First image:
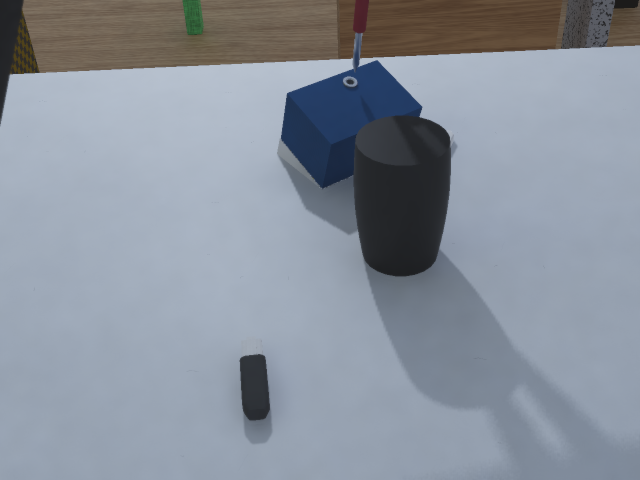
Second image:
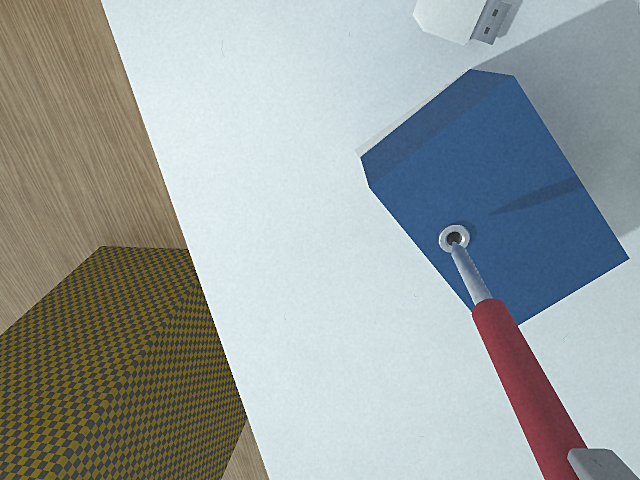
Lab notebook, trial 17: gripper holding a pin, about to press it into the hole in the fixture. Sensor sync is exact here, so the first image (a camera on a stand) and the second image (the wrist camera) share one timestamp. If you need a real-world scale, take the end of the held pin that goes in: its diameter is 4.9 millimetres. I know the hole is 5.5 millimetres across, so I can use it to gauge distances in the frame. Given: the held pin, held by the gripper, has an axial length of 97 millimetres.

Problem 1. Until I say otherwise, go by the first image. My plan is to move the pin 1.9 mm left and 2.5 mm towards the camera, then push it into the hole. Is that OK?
Not yet. Swing the pin's tail end 5° right, pivoting on its leading end. Then make that move, and guide it straight in.
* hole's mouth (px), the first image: (350, 81)
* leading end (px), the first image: (354, 72)
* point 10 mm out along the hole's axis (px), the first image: (352, 70)
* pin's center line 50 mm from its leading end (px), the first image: (360, 14)
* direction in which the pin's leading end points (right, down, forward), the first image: [-0.05, 0.62, 0.79]
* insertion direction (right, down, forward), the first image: [-0.13, 0.60, 0.79]
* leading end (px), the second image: (453, 242)
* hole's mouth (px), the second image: (454, 239)
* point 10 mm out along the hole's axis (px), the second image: (462, 251)
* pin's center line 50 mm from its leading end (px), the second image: (504, 343)
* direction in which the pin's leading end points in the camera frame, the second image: [0.03, -0.48, 0.88]
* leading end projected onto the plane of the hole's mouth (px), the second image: (448, 234)
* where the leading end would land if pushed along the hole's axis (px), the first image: (353, 79)
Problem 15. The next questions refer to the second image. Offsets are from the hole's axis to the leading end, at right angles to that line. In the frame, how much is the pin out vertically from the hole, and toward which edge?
2.0 mm, toward the top edge
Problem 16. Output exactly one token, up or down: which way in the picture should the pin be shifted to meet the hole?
down
